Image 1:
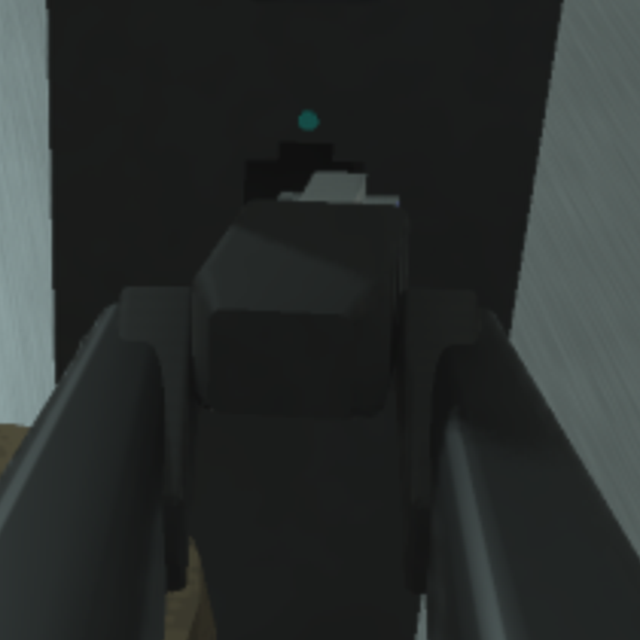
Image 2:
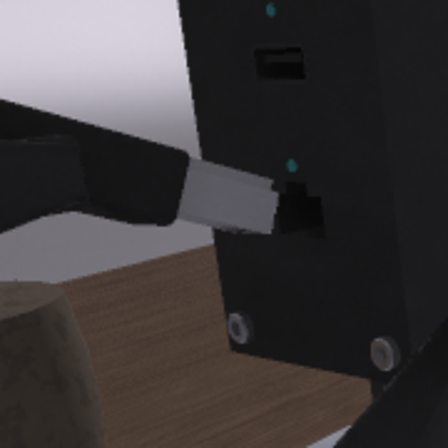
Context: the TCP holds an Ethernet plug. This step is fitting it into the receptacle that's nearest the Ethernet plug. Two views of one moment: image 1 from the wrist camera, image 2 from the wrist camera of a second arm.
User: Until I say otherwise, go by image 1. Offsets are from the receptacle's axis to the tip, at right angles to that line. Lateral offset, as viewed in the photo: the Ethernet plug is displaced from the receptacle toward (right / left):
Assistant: Right
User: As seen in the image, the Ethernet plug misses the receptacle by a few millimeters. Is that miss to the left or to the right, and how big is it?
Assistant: To the right, 3 mm
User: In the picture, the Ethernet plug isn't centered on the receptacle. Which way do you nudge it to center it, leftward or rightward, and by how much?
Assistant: Leftward, 3 mm
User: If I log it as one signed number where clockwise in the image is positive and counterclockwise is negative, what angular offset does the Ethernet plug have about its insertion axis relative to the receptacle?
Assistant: -3°
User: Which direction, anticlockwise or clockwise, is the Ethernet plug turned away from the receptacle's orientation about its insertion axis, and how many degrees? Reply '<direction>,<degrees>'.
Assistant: anticlockwise,3
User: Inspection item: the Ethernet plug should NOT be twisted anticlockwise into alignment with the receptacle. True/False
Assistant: True
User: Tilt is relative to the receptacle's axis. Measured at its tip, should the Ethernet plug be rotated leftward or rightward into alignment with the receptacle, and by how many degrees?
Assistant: Leftward, 7°
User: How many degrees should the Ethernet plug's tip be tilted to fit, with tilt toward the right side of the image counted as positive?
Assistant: -7°
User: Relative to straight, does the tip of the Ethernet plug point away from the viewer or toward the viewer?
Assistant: away
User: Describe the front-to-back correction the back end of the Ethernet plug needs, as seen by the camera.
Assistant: Leaning away from the camera
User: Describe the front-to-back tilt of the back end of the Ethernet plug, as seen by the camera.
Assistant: Leaning toward the camera
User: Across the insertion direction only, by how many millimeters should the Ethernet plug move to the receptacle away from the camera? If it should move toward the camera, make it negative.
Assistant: +2 mm
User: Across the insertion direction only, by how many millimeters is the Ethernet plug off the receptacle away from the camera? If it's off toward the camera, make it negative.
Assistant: -2 mm
